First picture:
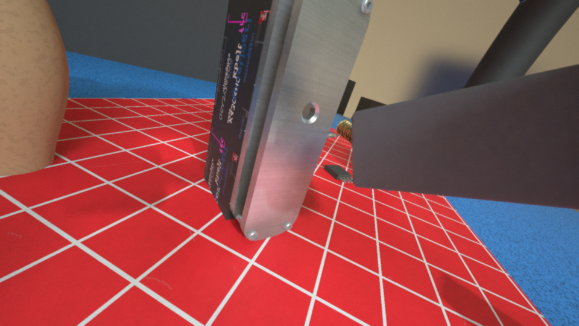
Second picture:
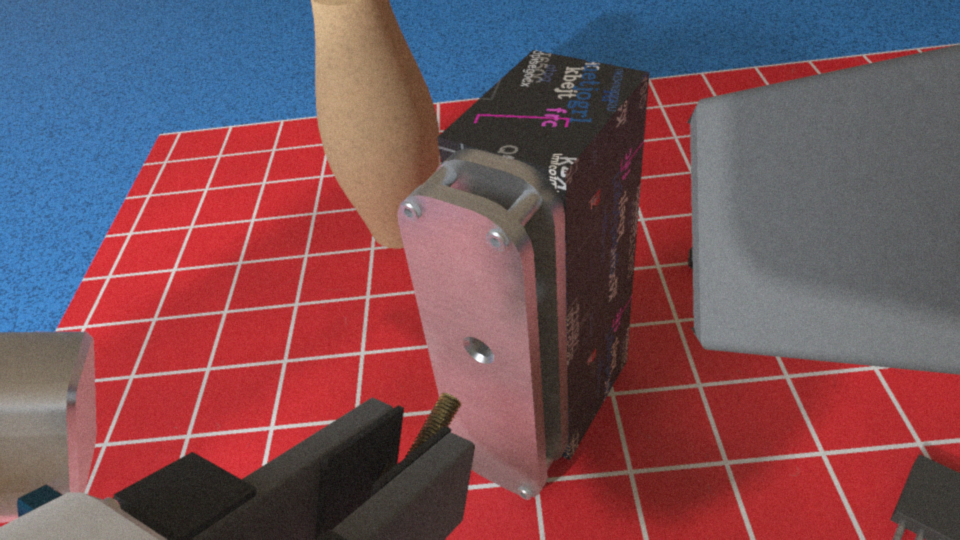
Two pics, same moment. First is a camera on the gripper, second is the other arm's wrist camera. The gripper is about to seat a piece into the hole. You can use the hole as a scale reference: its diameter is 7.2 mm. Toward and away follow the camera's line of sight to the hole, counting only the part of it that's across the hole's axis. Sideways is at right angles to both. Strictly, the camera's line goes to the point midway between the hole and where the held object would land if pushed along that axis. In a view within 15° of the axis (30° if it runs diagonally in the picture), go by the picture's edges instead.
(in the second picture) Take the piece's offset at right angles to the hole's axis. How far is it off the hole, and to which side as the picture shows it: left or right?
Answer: 2 mm to the right

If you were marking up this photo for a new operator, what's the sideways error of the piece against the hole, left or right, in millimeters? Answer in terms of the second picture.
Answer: Right, 2 mm

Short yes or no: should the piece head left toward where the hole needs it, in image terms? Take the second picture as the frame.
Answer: Yes

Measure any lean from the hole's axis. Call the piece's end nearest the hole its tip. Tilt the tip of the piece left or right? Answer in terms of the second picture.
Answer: Right

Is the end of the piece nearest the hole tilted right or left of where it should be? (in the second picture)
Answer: left

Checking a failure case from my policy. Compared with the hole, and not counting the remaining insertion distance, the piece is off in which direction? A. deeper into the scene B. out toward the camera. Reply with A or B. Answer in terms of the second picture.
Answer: B

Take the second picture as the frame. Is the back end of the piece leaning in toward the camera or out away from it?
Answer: away

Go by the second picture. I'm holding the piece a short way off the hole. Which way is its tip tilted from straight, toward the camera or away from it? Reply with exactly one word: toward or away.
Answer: toward

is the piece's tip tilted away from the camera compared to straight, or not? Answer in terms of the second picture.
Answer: no
